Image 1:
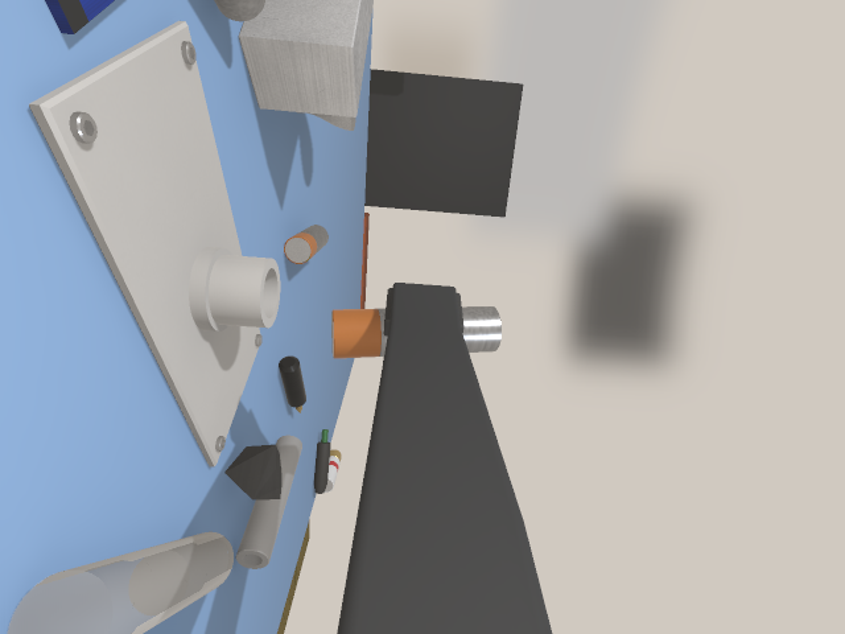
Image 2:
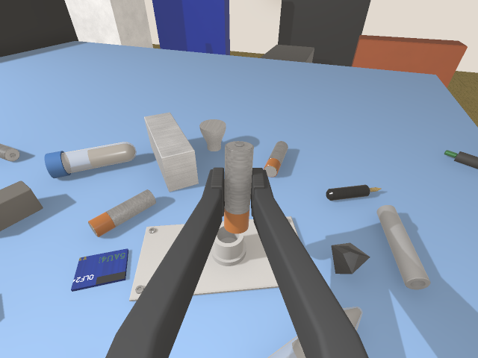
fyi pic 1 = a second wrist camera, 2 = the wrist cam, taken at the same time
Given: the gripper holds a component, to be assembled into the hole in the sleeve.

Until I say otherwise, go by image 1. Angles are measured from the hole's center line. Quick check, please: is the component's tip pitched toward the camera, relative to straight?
Yes
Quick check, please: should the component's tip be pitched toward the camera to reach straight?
No
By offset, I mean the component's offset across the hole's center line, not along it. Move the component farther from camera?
Yes
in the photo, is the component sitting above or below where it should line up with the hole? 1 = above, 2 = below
2
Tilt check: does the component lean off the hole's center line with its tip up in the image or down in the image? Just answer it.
down
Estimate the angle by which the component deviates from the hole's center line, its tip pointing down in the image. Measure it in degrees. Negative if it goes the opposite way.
5
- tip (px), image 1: [332, 334]
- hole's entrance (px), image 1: [271, 293]
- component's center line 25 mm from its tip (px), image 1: [416, 331]
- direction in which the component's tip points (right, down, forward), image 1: [-0.98, 0.03, -0.22]
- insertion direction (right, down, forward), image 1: [-1.00, -0.07, -0.05]
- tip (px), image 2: [236, 226]
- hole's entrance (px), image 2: [228, 234]
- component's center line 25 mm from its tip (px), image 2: [237, 189]
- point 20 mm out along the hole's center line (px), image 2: [227, 212]
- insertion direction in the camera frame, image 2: [0.00, 0.78, 0.62]
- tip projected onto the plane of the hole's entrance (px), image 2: [236, 246]
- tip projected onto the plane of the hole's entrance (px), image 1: [263, 329]
